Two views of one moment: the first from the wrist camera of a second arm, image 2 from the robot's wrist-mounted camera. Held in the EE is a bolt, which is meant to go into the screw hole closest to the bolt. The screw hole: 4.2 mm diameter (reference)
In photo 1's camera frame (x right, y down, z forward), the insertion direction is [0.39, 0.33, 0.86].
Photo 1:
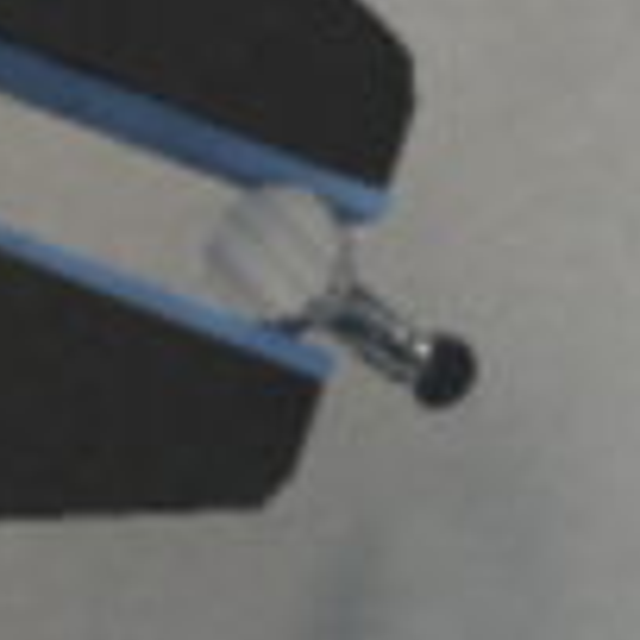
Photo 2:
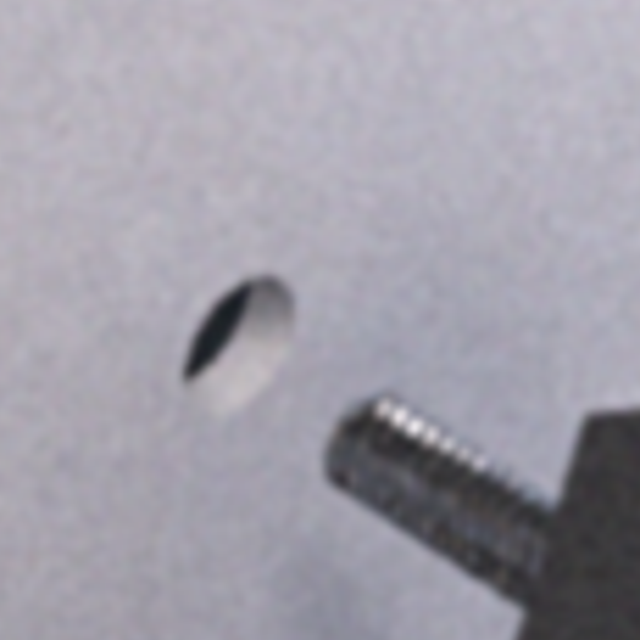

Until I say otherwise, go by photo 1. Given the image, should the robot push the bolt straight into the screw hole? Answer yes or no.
Yes. It's lined up and straight, so slide it straight in.

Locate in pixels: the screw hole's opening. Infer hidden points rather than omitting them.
(439, 371)

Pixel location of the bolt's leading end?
(405, 357)

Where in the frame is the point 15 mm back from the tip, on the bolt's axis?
(302, 277)

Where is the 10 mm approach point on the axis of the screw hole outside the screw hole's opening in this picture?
(373, 319)

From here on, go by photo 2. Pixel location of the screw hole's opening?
(240, 346)

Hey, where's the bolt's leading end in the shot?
(358, 436)

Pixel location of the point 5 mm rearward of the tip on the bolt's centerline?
(493, 525)

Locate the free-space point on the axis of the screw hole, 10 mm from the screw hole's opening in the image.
(507, 519)

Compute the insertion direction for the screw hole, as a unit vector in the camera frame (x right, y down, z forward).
[-0.72, -0.47, 0.51]

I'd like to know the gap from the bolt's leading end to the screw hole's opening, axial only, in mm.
4.5 mm

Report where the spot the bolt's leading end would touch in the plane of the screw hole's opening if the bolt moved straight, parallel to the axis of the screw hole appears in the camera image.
(241, 360)

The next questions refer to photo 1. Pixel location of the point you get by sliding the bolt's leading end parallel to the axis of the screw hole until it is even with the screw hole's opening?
(434, 380)
